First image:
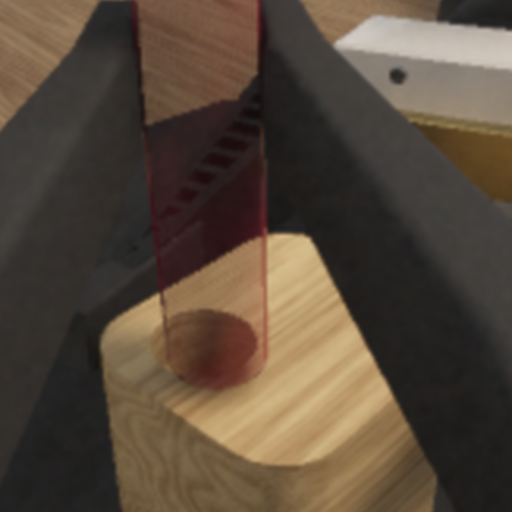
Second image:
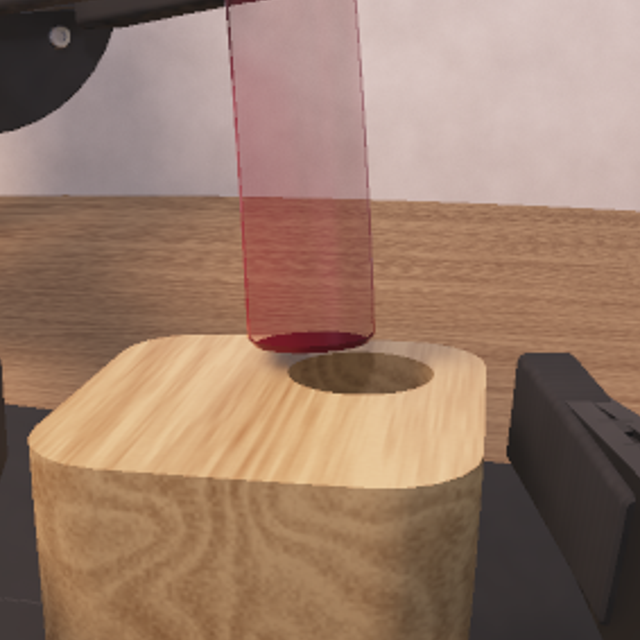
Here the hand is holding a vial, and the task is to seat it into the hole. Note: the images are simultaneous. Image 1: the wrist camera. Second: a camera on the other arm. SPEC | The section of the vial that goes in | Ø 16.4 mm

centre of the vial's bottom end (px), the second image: (311, 341)

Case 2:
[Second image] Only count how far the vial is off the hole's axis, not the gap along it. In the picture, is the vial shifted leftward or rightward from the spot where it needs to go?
It's shifted leftward.

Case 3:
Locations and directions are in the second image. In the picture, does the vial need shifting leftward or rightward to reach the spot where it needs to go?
It needs shifting rightward.
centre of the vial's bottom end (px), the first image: (217, 357)
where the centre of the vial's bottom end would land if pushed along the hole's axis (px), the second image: (311, 362)
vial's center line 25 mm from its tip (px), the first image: (210, 246)
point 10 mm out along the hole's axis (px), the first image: (201, 298)
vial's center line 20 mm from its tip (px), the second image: (303, 184)
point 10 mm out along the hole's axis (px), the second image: (361, 293)
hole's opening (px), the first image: (203, 342)

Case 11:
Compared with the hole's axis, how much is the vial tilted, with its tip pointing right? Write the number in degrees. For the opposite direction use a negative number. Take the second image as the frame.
2

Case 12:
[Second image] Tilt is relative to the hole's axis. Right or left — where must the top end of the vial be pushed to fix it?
It must be pushed to the right.
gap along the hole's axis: 2.7 mm
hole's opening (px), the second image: (360, 372)

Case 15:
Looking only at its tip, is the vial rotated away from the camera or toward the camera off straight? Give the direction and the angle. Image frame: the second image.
Toward the camera, 5°

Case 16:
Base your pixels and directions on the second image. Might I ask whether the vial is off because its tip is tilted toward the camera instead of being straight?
Yes

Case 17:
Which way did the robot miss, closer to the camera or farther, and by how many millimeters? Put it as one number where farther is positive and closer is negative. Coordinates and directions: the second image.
+4.1 mm

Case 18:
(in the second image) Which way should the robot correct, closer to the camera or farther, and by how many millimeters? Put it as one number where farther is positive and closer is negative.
-4.1 mm
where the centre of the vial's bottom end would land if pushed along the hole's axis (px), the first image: (218, 369)

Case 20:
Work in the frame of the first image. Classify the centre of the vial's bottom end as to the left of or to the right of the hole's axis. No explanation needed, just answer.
right

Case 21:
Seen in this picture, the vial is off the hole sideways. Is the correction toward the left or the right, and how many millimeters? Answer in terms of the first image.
Toward the left, 2.3 mm
